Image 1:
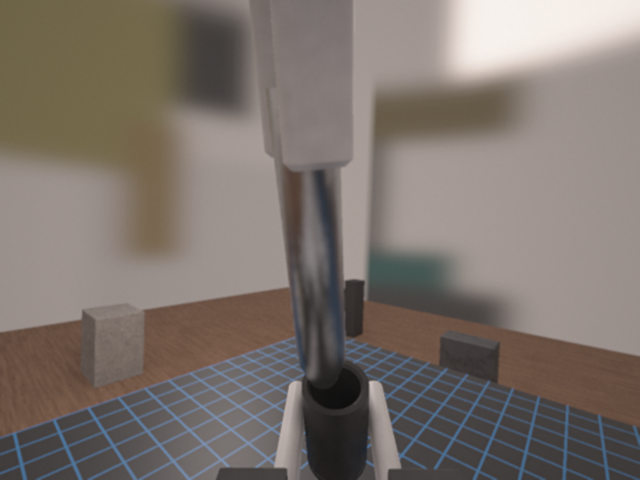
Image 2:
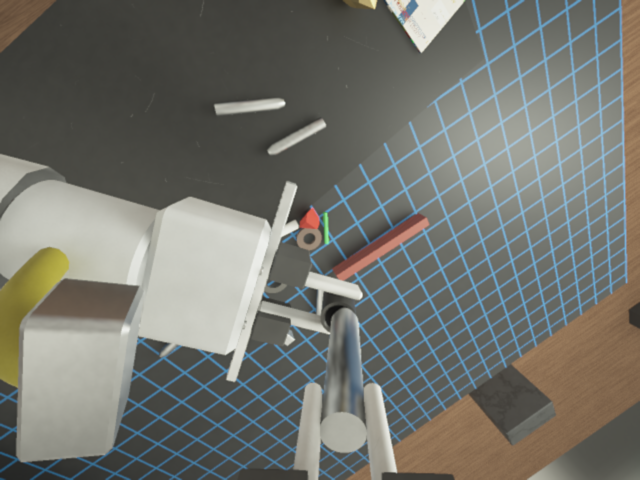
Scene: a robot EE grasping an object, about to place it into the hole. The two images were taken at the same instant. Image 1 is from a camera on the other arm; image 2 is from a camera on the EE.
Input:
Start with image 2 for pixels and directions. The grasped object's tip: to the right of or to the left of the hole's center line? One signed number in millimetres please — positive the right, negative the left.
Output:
+4
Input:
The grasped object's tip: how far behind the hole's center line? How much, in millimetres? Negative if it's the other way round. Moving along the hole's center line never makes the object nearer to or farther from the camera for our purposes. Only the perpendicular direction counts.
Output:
-3
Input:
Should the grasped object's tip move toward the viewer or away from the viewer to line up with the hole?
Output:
away
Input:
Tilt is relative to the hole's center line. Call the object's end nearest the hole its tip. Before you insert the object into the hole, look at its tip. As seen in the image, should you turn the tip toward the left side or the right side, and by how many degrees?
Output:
The left side, 2 degrees
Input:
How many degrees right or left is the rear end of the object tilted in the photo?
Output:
2° left.
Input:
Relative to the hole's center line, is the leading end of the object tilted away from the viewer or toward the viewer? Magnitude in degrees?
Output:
away, 2 deg
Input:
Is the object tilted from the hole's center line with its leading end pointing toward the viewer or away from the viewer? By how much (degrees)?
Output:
away, 2 deg
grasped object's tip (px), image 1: [323, 376]
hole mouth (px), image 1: [335, 384]
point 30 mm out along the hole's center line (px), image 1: [333, 303]
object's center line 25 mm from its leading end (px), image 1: [318, 314]
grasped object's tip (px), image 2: [344, 314]
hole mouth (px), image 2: [338, 318]
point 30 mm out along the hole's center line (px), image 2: [338, 348]
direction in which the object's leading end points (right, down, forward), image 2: [0.09, -0.20, 0.98]
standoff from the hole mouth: 0 mm
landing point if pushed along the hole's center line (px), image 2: [344, 314]
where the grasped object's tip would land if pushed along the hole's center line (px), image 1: [323, 377]
